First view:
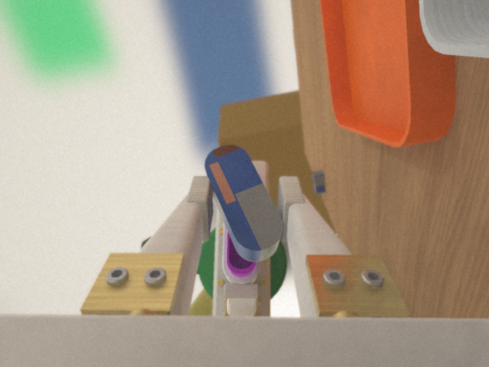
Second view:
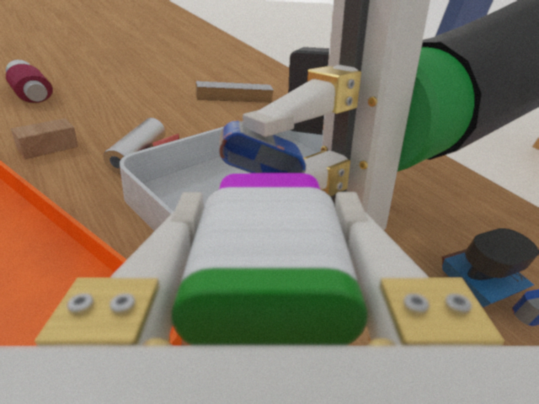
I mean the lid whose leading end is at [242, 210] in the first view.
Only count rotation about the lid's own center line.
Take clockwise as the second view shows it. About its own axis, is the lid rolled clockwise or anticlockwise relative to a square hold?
Clockwise

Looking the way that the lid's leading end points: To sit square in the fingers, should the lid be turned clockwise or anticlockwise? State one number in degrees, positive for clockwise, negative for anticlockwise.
24
